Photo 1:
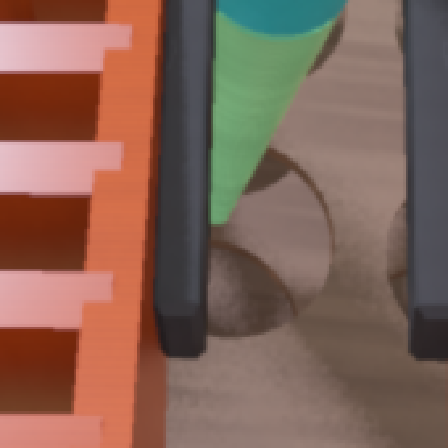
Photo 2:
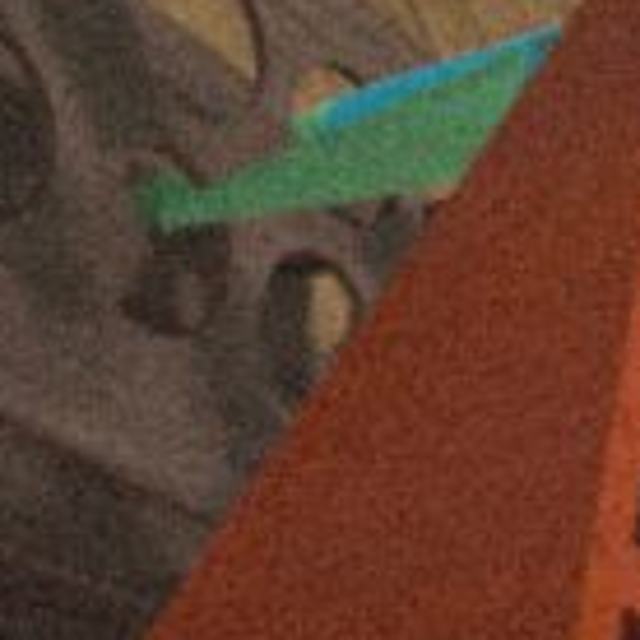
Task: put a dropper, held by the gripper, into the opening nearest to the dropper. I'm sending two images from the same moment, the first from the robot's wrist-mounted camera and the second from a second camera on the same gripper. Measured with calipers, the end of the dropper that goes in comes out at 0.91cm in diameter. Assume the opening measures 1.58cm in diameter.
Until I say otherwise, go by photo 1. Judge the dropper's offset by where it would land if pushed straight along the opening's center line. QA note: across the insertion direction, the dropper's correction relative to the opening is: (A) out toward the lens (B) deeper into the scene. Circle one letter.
A
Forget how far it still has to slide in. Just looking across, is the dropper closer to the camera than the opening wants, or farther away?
farther away
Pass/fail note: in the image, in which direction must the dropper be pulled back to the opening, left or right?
Right
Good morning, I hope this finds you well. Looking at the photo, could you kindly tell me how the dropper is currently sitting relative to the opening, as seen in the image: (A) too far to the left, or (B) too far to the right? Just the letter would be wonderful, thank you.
A
